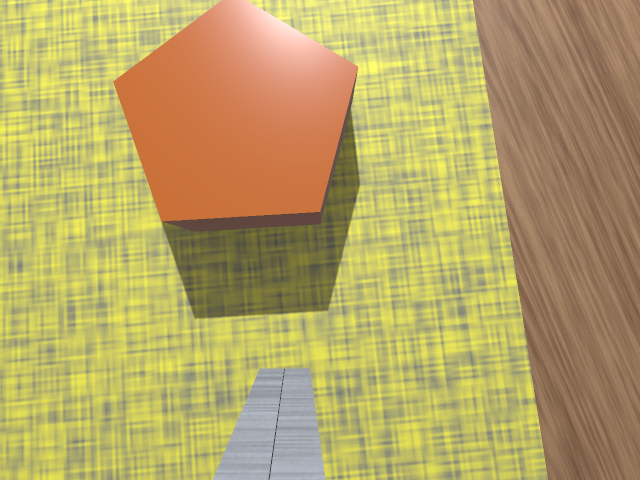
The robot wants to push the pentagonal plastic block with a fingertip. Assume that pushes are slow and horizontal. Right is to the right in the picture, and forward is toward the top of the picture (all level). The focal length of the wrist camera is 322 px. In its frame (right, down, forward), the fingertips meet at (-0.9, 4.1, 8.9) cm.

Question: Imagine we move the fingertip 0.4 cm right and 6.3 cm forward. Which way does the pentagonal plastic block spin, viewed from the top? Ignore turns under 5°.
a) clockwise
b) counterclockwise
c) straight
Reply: b

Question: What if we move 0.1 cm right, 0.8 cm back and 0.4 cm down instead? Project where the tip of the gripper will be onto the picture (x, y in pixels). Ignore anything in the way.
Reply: (292, 412)
